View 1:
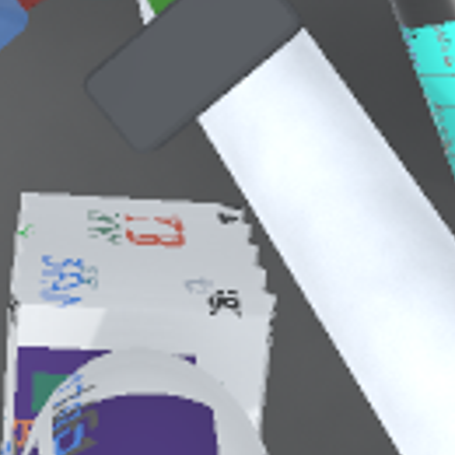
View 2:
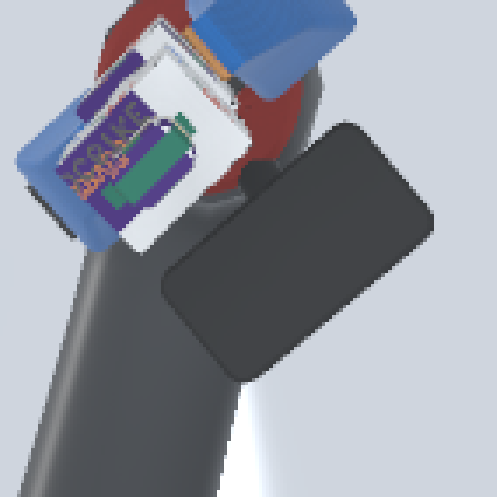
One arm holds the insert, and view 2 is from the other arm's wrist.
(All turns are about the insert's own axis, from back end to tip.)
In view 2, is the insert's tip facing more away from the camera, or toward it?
toward
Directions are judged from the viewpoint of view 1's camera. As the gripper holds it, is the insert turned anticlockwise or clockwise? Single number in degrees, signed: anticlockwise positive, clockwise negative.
-3
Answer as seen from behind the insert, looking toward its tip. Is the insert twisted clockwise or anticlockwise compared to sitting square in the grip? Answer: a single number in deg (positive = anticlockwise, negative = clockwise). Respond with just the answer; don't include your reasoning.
-3
